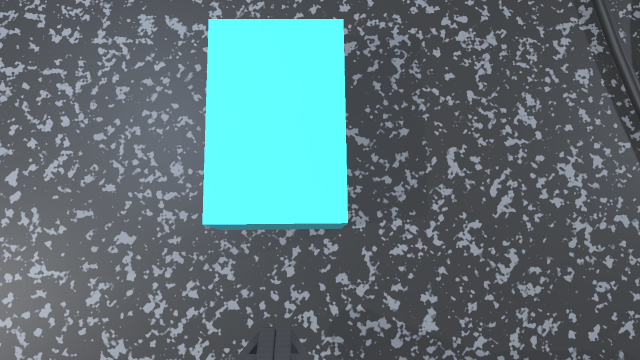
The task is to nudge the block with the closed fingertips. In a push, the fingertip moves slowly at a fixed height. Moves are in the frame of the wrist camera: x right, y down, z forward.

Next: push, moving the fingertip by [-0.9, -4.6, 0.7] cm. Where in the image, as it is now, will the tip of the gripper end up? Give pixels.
[250, 192]

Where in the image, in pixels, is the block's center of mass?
[279, 130]

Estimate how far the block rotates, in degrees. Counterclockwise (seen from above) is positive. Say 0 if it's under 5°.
-6

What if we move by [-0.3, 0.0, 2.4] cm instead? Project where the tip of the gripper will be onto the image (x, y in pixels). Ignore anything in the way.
[275, 315]
